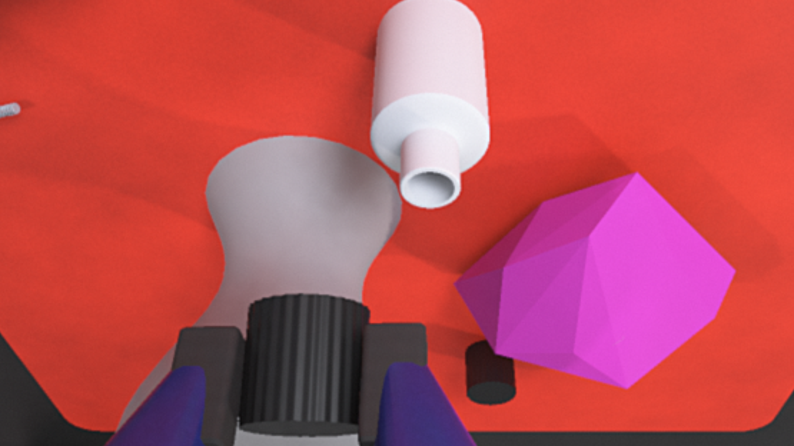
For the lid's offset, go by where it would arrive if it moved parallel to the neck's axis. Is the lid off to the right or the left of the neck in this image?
The left
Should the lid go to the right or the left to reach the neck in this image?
The right
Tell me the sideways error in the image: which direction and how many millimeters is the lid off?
Left, 20 mm
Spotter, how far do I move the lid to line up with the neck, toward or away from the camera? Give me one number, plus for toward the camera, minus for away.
-16 mm
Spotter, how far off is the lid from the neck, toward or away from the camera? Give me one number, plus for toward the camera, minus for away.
+16 mm
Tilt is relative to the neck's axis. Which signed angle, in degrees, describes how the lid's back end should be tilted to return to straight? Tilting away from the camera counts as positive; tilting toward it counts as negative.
-18°
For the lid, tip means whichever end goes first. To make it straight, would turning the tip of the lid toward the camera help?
No
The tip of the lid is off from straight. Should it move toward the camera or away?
away
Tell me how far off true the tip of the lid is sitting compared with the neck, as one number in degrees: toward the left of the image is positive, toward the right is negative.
2°
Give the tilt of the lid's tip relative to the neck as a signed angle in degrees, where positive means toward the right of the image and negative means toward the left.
-2°
